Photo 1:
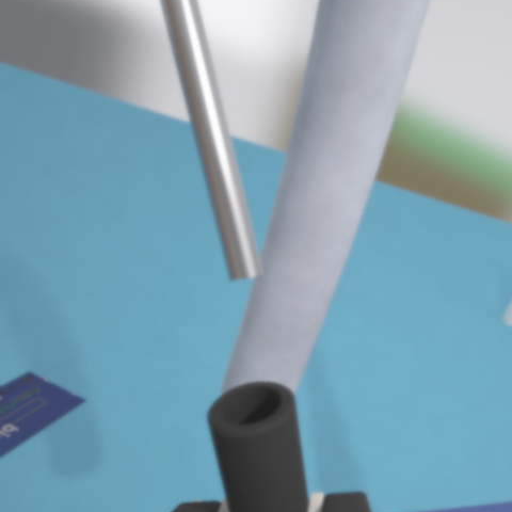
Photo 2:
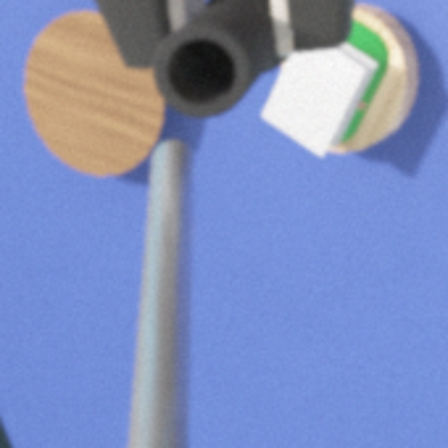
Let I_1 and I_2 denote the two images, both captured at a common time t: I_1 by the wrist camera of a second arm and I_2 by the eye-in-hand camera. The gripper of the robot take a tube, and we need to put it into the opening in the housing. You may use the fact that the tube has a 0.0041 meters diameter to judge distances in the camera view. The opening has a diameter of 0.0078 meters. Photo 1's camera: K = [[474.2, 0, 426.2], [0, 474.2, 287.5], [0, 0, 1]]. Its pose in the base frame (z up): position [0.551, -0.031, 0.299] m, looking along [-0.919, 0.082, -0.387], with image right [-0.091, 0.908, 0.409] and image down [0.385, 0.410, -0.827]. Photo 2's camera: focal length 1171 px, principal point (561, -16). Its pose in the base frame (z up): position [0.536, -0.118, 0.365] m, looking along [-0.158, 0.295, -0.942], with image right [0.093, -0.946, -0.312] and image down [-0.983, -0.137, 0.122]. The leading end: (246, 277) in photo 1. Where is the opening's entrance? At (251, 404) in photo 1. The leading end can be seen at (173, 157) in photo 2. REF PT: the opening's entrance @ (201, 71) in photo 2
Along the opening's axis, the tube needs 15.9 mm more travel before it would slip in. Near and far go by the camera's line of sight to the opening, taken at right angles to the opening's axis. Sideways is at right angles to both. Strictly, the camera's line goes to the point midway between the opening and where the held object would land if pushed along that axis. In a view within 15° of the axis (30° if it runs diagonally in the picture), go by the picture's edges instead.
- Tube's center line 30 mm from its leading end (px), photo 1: (186, 29)
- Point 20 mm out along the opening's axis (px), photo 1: (226, 265)
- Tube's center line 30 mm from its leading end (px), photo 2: (164, 347)
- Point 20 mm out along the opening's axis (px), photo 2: (158, 111)
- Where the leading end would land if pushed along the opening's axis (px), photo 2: (206, 121)
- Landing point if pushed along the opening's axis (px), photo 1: (263, 378)

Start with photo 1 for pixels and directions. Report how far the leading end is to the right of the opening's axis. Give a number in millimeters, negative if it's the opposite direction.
2.0

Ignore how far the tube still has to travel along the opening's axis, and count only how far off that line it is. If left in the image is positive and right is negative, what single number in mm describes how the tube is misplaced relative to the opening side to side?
-2.0 mm

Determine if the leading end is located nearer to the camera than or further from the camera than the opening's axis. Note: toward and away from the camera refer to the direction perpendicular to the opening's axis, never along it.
Further

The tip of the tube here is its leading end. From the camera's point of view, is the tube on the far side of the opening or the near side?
The far side

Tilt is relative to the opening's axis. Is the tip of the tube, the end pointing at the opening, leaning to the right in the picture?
Yes

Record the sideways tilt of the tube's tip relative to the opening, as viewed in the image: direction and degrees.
Right, 4°

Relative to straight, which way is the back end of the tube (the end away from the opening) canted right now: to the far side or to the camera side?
Far side

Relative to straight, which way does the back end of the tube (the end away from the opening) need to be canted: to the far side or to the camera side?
Camera side

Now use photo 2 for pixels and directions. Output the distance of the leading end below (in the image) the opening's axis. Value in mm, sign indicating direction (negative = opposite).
5.8

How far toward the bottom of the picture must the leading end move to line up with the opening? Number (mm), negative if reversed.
-5.8
